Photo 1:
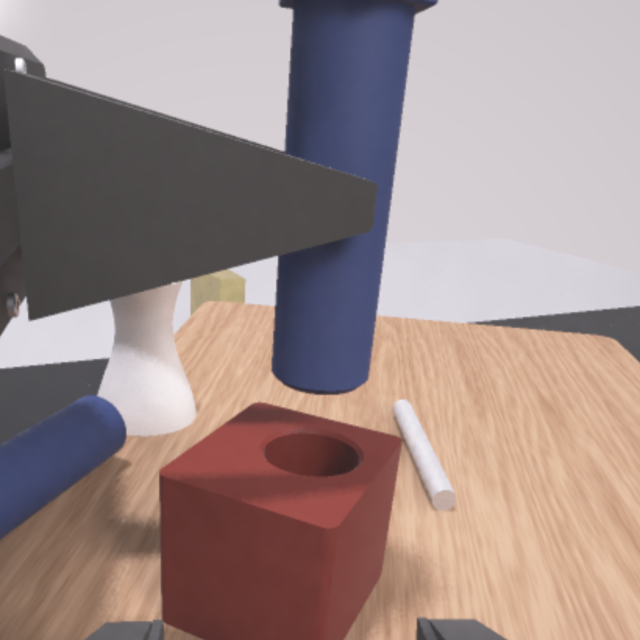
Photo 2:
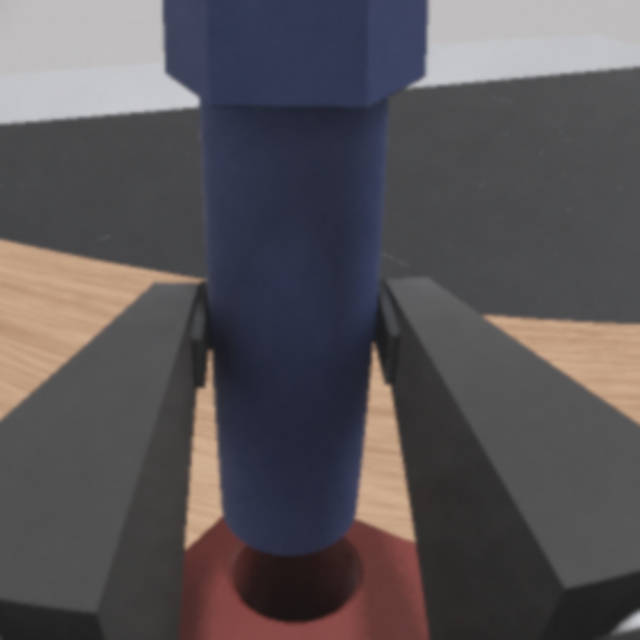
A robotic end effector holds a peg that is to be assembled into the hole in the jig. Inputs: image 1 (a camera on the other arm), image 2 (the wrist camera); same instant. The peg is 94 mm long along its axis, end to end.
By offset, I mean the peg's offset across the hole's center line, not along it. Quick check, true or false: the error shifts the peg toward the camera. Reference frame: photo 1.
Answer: False
